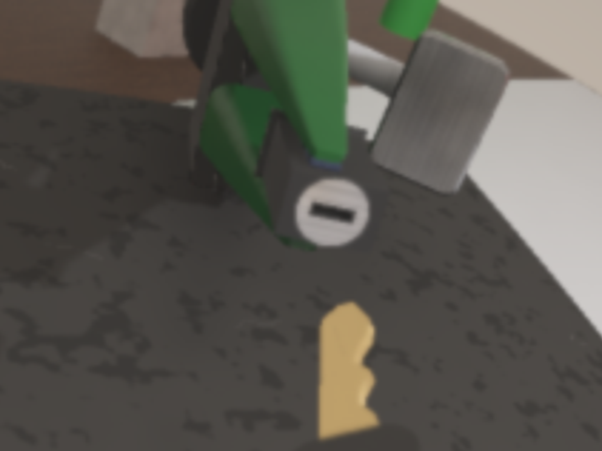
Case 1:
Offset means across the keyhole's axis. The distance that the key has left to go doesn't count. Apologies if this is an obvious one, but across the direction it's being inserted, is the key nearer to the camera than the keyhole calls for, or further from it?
further
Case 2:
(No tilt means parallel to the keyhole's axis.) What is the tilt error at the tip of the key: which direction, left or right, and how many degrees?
Right, 9°
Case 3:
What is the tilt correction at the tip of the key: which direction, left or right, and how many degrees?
Left, 9°
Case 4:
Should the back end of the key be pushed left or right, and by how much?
Right, 9°
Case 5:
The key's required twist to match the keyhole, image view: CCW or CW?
CW
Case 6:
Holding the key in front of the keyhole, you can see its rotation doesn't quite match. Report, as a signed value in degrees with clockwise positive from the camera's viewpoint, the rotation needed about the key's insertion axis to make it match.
+35 degrees
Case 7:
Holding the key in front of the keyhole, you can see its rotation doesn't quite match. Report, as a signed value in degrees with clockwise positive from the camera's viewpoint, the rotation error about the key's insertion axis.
-35 degrees
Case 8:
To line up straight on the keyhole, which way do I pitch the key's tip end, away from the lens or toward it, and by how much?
Away from the lens, 3°
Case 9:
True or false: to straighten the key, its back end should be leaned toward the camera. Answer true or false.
true
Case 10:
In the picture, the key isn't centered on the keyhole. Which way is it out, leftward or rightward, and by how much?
Leftward, 3.2 mm
